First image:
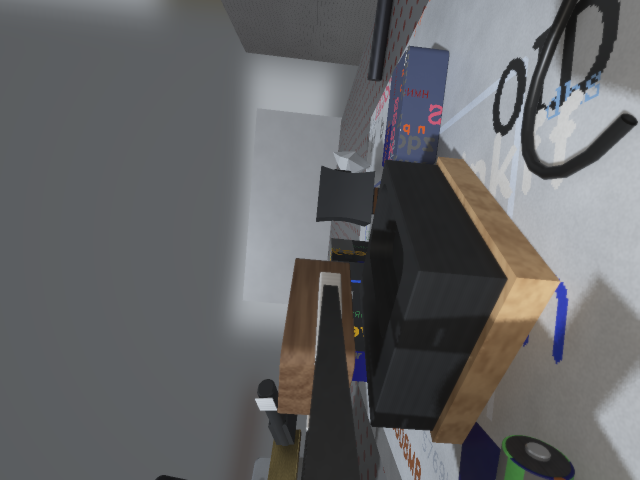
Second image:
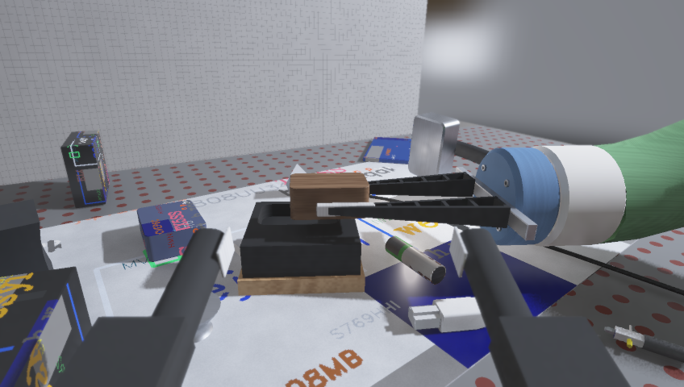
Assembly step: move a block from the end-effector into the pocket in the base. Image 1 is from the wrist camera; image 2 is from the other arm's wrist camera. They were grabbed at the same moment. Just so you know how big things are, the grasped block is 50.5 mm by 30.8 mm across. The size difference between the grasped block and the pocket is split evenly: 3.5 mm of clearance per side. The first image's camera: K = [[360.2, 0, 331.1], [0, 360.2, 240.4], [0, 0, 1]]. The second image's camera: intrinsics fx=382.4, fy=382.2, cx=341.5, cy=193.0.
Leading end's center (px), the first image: (346, 332)
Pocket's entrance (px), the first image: (383, 254)
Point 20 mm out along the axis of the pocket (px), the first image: (331, 249)
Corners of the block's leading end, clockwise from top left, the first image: (349, 258), (356, 361), (342, 423), (340, 314)
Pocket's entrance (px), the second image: (298, 213)
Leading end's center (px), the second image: (328, 210)
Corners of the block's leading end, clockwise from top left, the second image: (291, 202), (362, 200), (369, 218), (290, 220)
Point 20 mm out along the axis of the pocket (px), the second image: (298, 188)
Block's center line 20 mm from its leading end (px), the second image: (328, 182)
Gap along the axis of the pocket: 11.8 mm
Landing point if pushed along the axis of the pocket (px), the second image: (328, 225)
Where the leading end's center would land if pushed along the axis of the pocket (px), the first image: (378, 335)
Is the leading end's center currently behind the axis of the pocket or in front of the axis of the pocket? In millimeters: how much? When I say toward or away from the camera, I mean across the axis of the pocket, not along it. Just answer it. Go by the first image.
In front, 1.3 mm
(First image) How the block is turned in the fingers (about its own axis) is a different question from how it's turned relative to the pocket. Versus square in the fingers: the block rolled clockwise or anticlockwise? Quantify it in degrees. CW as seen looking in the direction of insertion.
Anticlockwise, 1.0°
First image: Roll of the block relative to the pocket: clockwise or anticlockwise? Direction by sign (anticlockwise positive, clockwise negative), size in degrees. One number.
1.5
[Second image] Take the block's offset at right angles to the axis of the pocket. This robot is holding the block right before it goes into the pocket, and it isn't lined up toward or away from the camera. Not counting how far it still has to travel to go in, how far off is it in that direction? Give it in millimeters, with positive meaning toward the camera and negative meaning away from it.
+21.8 mm
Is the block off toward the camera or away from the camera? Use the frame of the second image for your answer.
toward the camera
